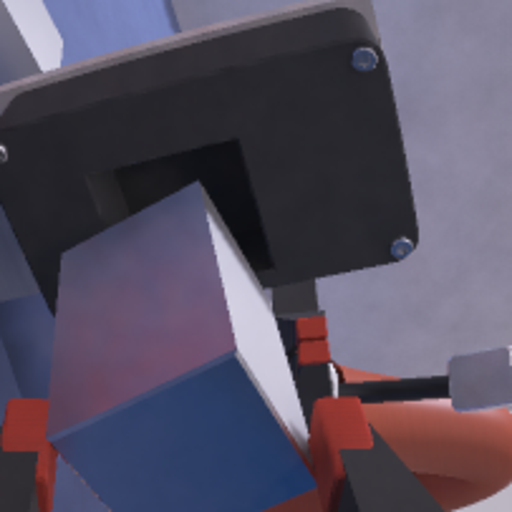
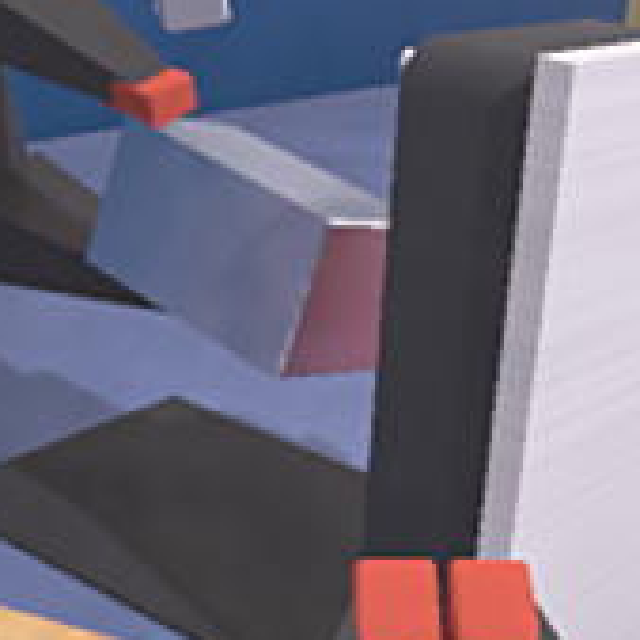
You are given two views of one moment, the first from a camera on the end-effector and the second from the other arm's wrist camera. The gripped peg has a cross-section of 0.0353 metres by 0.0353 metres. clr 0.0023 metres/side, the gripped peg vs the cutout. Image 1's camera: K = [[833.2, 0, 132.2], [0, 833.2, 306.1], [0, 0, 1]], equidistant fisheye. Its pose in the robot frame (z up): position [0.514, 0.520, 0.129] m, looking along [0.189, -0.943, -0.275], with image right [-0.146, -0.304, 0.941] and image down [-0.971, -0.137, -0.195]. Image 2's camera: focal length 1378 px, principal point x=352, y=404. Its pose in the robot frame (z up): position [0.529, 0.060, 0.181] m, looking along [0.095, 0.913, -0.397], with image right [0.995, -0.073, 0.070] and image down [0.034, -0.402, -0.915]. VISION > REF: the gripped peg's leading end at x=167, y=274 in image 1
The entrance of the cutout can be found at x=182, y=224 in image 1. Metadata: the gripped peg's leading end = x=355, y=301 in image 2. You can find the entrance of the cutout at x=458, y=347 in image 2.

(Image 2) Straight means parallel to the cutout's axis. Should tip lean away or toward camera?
toward

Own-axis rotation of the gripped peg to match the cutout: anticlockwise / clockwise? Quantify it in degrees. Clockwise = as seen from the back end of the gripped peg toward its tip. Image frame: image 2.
Clockwise, 12 degrees

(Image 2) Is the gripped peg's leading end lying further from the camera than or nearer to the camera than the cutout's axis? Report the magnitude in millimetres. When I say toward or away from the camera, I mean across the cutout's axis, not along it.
Further, 4 mm

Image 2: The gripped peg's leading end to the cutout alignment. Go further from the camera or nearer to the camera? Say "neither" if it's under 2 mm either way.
Nearer

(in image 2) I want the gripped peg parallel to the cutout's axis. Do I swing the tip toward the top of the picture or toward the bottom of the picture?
Up

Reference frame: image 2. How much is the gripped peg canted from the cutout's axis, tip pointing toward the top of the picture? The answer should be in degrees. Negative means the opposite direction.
-8

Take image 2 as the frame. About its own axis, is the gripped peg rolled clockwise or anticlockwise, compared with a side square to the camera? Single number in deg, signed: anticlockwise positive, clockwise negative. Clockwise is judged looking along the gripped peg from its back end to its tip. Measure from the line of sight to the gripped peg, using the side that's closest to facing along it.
-18

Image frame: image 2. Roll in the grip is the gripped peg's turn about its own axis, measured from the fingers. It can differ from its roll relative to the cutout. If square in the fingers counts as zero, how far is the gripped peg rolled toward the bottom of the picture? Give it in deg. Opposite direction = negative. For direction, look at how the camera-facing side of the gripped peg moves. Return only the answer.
-30

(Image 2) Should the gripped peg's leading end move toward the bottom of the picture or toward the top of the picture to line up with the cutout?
Down

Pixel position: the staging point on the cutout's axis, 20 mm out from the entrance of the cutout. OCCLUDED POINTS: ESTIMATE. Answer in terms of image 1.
x=177, y=264

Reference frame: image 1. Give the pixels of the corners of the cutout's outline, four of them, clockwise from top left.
x=87, y=177, x=235, y=140, x=273, y=270, x=135, y=299

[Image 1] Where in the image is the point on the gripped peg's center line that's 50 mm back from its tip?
x=184, y=414

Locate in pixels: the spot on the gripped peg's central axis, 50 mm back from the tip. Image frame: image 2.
x=199, y=212

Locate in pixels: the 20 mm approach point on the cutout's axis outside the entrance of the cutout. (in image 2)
x=381, y=319

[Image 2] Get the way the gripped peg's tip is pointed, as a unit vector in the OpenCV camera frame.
[0.72, 0.45, -0.52]

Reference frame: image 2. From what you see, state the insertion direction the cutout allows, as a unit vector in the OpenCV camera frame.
[0.74, 0.31, -0.59]

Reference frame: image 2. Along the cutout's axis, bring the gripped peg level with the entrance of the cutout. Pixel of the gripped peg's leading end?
x=472, y=343

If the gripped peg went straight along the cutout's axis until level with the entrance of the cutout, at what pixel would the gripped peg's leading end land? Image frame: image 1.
x=177, y=210
